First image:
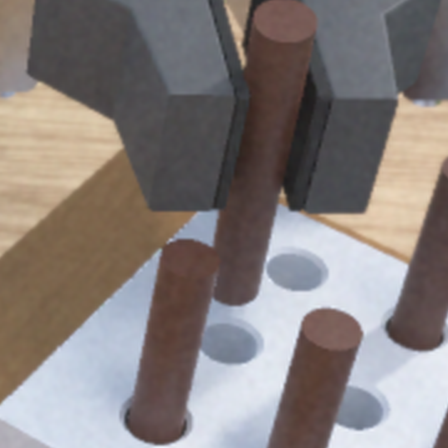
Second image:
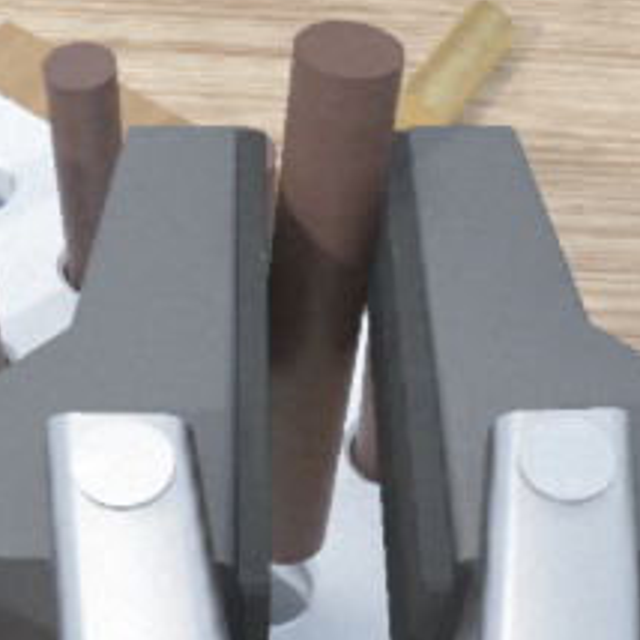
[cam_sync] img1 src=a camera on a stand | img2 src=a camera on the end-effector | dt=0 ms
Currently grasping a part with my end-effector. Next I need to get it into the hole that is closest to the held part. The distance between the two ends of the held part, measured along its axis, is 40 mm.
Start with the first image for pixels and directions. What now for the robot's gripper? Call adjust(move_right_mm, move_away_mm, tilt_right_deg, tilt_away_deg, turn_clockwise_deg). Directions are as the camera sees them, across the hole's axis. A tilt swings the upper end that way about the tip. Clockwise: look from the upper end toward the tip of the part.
adjust(1.0, -0.1, 1, 9, 0)

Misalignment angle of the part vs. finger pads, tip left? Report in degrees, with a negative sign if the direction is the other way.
-4

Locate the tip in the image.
(232, 285)

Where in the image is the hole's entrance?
(228, 340)

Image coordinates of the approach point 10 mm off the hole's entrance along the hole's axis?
(244, 276)

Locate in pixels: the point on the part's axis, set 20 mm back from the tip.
(256, 164)

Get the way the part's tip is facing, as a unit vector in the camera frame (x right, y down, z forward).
[0.00, 0.58, 0.82]

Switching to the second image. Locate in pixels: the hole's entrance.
(268, 583)

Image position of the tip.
(283, 532)

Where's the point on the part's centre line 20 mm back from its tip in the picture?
(312, 326)

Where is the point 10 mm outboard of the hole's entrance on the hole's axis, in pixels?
(270, 515)

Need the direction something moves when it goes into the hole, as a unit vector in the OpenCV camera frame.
[0.00, 0.75, 0.67]

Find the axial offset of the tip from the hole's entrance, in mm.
8.3

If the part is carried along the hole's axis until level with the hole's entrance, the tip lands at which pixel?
(280, 587)

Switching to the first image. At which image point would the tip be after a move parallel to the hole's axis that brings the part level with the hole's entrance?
(220, 337)
